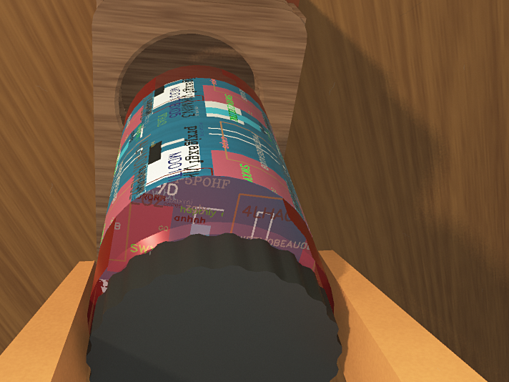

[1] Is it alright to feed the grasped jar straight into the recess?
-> Yes. It's lined up and straight, so push it straight in.
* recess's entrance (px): [189, 106]
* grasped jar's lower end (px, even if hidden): [196, 135]
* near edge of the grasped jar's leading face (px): [190, 68]
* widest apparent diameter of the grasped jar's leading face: 135 px
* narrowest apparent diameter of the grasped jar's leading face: 125 px
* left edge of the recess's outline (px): [119, 112]
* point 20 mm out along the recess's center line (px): [190, 122]
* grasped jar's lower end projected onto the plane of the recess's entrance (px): [193, 103]
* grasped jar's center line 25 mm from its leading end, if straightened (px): [198, 161]
